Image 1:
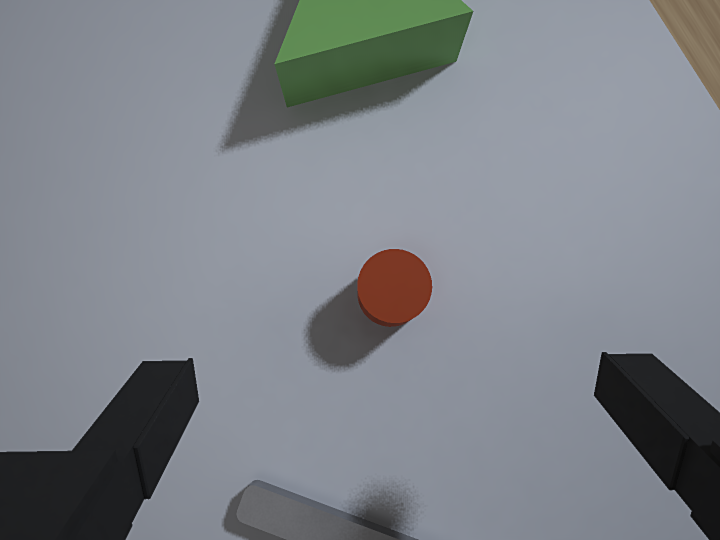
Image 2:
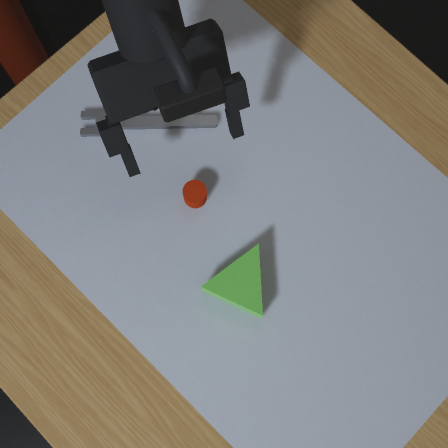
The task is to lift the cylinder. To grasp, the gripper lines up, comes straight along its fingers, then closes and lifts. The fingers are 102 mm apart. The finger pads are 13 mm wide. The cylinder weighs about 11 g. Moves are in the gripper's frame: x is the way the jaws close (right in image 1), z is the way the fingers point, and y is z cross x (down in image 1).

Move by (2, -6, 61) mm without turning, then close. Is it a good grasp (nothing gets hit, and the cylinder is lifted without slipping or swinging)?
Yes

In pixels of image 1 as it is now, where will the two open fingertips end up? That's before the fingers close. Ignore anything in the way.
(250, 274) and (526, 270)

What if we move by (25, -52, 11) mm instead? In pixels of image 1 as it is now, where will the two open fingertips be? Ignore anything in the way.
(286, 163) and (711, 158)

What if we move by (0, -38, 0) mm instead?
(175, 235) and (623, 229)
